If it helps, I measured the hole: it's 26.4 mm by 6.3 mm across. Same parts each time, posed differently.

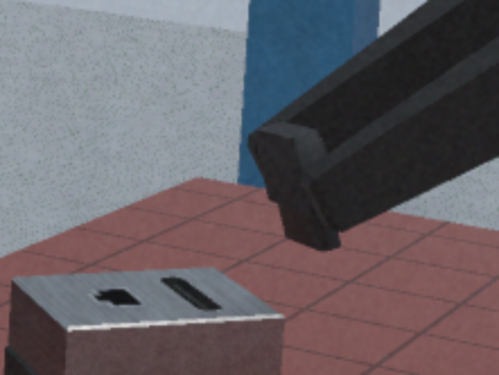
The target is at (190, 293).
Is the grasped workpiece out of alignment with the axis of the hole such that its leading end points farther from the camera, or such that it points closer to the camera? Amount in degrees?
closer, 2°

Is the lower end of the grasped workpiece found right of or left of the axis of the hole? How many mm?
right, 28.0 mm
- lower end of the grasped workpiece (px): (313, 241)
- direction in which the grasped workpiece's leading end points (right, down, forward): [0.23, 0.97, 0.04]

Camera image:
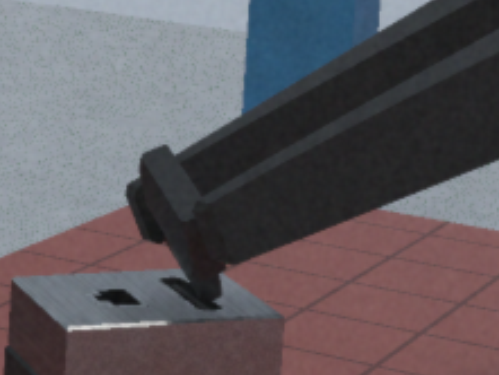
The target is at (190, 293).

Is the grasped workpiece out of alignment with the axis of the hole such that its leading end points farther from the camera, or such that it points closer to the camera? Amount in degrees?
farther, 34°

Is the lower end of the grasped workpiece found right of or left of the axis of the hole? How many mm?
left, 0.1 mm
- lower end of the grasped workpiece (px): (191, 263)
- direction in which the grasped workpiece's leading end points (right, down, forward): [0.17, 0.77, 0.61]

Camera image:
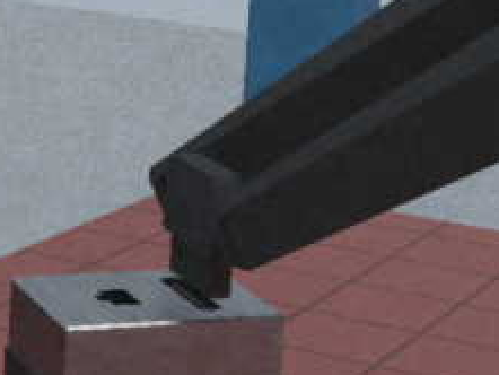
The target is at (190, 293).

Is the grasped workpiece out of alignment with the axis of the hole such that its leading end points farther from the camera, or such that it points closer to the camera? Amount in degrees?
closer, 1°

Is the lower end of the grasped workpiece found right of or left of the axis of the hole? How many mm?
right, 1.9 mm
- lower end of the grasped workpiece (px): (199, 283)
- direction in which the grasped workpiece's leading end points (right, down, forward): [-0.05, 0.99, 0.09]

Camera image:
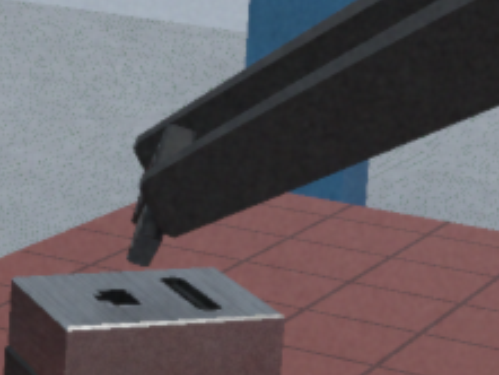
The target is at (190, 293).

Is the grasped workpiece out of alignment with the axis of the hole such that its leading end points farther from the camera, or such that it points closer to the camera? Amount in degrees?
closer, 32°

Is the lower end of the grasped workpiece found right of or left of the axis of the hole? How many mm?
left, 11.5 mm
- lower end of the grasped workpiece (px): (143, 251)
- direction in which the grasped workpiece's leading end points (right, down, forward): [-0.28, 0.86, -0.41]
